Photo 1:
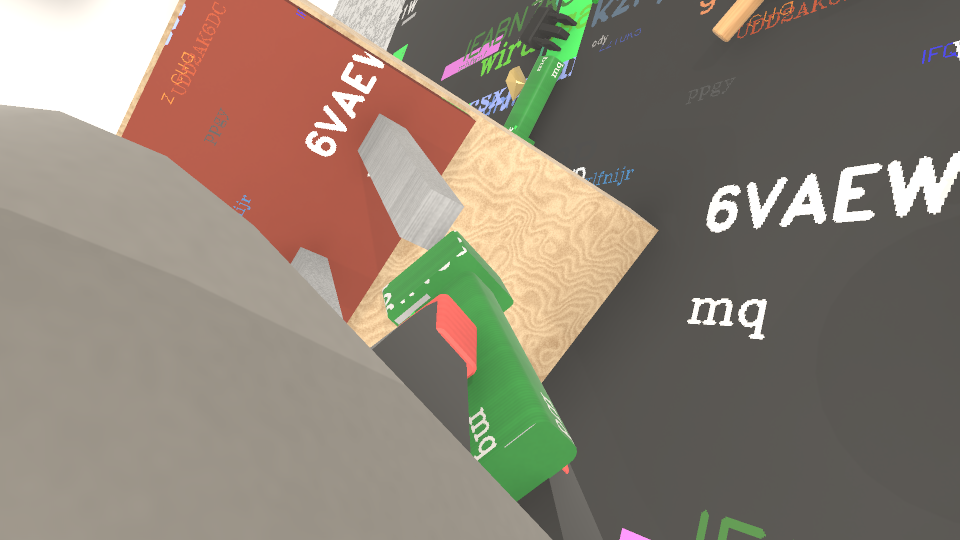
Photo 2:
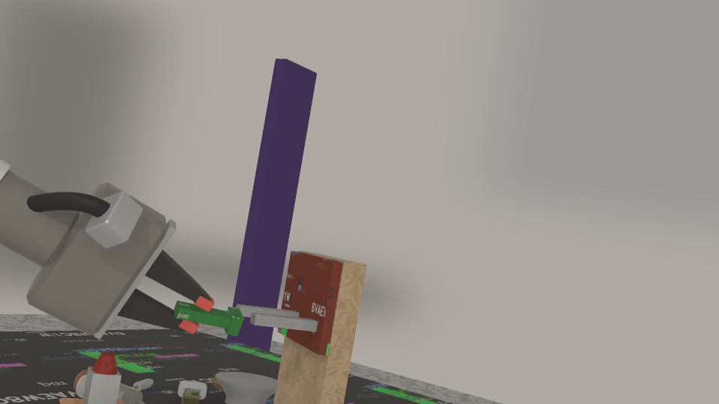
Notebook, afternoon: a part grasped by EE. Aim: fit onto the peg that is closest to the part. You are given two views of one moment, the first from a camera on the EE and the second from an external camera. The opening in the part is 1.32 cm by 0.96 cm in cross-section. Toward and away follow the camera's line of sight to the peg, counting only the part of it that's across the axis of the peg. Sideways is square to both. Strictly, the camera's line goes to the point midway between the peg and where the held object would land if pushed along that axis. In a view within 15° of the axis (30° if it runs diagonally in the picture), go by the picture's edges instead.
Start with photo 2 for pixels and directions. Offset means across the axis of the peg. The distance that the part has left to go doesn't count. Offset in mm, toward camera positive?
-10 mm

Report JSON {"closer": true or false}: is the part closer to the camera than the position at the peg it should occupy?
{"closer": false}

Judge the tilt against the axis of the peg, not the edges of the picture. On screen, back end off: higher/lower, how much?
Higher, 5°

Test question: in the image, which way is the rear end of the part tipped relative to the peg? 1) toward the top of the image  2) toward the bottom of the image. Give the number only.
1

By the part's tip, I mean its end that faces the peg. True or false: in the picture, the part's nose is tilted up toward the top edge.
False

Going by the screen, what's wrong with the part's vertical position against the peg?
It's low

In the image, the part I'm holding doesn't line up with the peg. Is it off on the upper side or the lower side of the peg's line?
lower

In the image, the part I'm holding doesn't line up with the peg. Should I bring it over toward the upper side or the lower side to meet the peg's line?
upper
